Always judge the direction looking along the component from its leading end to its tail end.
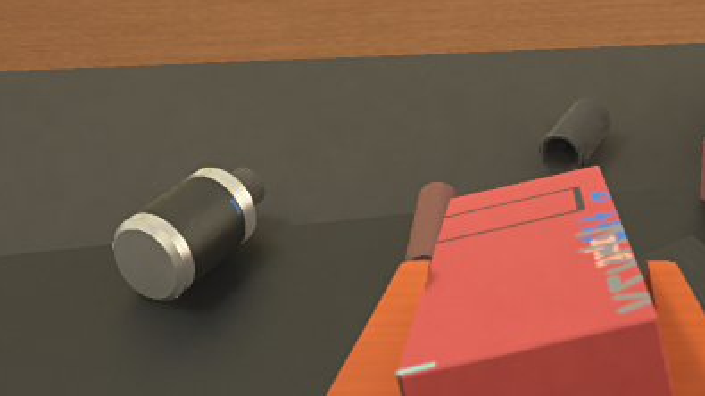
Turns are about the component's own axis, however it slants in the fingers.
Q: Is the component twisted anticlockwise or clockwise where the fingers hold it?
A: Clockwise
